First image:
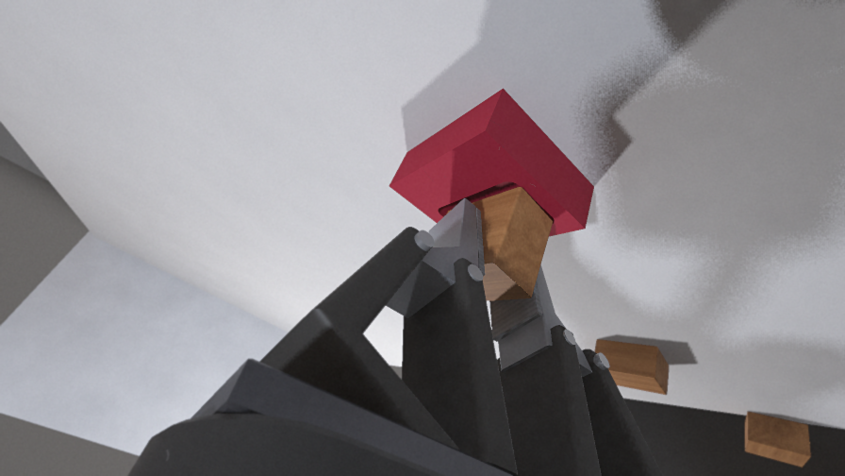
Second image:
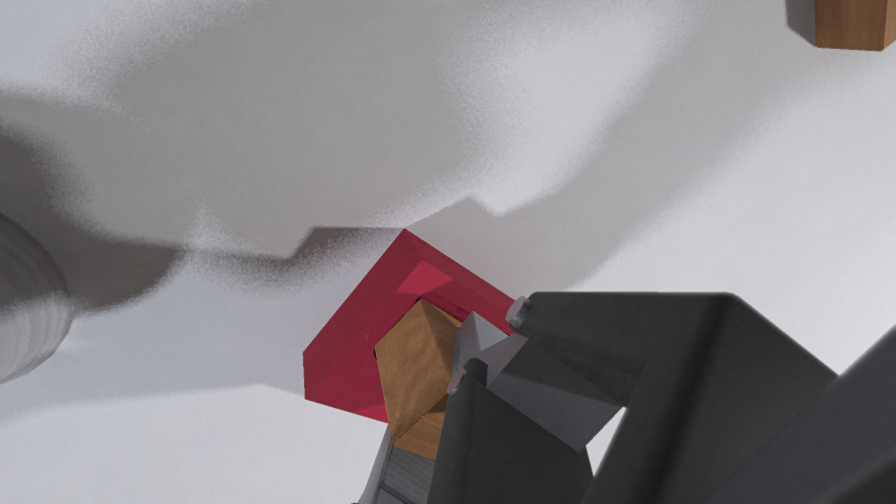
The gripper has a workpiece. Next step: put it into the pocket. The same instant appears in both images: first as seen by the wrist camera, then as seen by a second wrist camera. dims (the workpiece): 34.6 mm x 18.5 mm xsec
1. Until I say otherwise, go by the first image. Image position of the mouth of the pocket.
(491, 215)
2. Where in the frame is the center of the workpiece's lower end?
(496, 216)
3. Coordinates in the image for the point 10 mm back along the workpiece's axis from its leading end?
(488, 239)
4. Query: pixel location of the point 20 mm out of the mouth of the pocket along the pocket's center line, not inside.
(474, 263)
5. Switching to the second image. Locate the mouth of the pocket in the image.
(451, 348)
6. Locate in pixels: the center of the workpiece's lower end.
(443, 348)
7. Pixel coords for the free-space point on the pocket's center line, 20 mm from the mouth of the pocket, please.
(478, 403)
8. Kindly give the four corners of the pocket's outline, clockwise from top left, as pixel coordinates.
(426, 287), (522, 342), (471, 397), (367, 356)
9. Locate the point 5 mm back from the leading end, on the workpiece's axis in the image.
(448, 361)
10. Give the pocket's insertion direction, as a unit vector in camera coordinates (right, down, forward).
[-0.34, -0.46, 0.82]
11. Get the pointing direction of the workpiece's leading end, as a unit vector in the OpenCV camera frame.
[-0.29, -0.49, 0.82]
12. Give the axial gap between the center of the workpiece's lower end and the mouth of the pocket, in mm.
1
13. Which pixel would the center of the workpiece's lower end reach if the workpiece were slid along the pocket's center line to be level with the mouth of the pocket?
(442, 345)
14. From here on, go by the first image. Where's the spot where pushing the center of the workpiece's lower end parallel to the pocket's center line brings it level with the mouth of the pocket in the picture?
(497, 213)
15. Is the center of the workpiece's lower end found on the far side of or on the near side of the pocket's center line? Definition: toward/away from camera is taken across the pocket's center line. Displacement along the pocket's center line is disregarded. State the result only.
Near side
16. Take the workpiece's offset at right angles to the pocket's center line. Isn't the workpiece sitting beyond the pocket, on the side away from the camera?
No
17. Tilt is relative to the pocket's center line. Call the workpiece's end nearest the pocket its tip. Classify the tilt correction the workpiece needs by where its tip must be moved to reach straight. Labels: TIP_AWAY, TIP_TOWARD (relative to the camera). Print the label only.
TIP_TOWARD
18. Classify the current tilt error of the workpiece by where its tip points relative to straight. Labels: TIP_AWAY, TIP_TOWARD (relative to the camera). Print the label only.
TIP_AWAY
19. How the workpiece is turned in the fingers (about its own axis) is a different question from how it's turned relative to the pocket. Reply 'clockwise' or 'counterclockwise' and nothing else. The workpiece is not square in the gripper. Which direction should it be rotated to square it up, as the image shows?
counterclockwise
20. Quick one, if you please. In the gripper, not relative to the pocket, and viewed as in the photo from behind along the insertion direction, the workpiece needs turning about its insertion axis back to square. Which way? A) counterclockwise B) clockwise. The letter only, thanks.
A
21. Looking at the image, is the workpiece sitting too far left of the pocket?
No
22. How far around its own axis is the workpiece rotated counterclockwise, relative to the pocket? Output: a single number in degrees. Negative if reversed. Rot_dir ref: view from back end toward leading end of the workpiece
-3
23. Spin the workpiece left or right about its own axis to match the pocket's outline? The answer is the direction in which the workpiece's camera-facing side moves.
Left
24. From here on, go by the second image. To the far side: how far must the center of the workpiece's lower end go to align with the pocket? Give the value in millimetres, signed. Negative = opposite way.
3
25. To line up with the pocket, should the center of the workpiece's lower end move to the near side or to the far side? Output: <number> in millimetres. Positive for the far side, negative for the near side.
3
